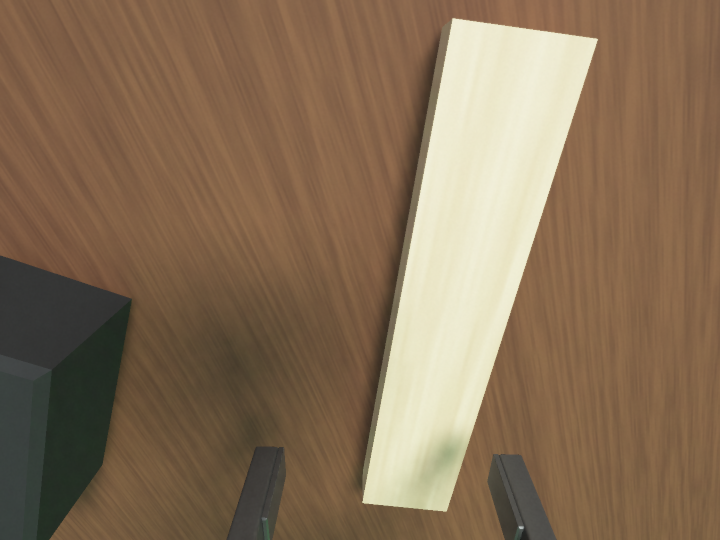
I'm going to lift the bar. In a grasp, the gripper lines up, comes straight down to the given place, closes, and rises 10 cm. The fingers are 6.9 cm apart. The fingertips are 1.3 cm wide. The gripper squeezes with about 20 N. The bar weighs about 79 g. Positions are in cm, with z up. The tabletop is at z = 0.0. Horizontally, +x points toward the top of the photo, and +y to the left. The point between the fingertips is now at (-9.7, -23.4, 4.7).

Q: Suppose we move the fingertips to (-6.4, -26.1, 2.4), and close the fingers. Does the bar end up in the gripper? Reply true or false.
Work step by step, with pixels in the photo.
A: Open fingertips: (367, 342) and (562, 348)
Their height above the table: 2.4 cm
Way in: clear.
Between the pads: nothing. They close 0.7 cm short of it.
Answer: false
